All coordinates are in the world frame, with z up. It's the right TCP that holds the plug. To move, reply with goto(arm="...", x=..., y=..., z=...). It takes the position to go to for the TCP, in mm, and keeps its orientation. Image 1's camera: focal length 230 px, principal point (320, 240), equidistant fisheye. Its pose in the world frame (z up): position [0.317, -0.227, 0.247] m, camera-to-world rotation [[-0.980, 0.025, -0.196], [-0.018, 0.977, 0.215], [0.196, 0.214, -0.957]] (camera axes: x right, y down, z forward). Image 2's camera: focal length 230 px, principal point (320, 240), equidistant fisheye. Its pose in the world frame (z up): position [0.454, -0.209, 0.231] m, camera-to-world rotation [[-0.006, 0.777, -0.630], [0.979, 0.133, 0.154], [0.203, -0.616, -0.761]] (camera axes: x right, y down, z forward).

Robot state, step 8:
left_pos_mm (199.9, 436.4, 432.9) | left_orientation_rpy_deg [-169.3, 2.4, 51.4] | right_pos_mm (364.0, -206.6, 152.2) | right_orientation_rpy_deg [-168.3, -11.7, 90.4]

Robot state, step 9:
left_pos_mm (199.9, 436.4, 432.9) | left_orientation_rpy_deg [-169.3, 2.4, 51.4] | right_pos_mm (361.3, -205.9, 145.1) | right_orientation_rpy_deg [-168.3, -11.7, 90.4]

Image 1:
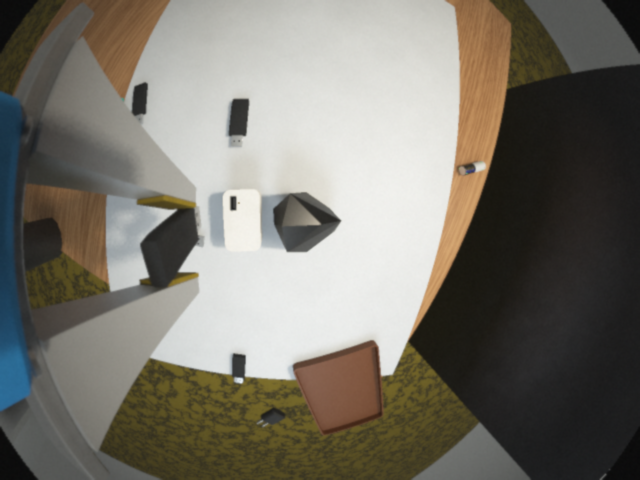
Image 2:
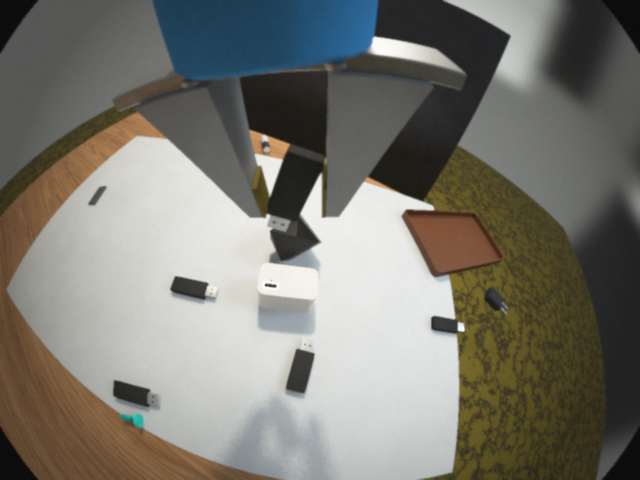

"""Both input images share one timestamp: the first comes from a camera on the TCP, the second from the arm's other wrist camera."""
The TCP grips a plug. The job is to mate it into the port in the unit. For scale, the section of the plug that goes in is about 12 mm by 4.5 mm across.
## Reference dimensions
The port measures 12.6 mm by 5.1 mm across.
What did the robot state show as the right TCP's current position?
(361.3, -205.9, 145.1)
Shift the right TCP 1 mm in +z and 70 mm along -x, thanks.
goto(arm="right", x=291.3, y=-205.9, z=146.1)
